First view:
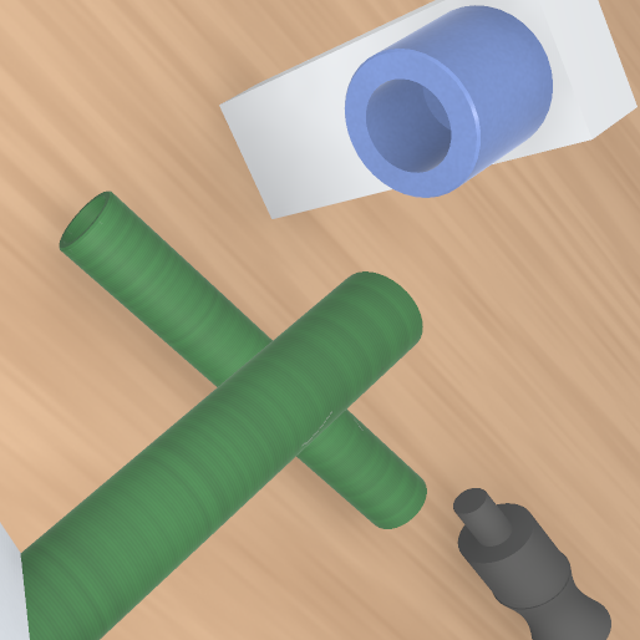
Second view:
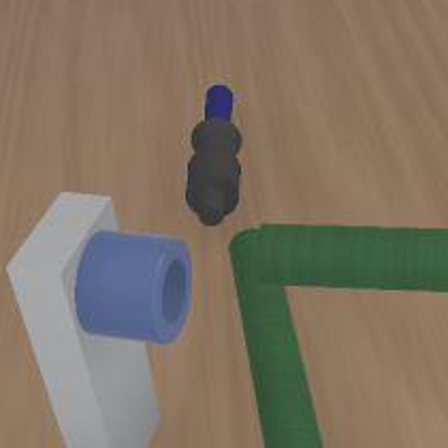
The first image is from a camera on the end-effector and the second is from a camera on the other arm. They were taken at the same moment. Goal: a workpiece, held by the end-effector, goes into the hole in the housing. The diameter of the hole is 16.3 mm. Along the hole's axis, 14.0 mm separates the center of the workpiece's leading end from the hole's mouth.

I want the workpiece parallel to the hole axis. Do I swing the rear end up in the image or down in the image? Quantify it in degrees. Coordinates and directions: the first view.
up, 4.1°
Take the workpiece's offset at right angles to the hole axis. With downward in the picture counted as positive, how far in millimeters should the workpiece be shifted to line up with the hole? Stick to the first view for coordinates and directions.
-23.1 mm
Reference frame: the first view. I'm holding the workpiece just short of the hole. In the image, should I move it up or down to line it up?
up
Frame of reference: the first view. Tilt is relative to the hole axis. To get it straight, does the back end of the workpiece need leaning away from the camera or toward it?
Away from the camera
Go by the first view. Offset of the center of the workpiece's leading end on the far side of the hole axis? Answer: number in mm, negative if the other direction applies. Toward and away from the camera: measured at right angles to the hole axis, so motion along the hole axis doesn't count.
15.1
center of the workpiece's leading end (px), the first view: (380, 311)
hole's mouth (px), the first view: (406, 126)
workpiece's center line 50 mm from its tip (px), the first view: (183, 486)
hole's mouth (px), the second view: (174, 291)
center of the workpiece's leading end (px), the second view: (262, 254)
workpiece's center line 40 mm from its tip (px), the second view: (415, 259)
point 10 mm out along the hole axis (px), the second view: (214, 296)
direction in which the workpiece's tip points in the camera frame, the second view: [-0.98, -0.04, 0.19]
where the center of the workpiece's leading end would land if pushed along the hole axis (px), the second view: (211, 248)
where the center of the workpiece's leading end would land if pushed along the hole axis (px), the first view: (431, 274)
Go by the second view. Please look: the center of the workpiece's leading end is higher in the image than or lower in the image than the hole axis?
higher
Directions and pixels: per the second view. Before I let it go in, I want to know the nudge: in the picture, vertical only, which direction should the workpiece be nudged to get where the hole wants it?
Down
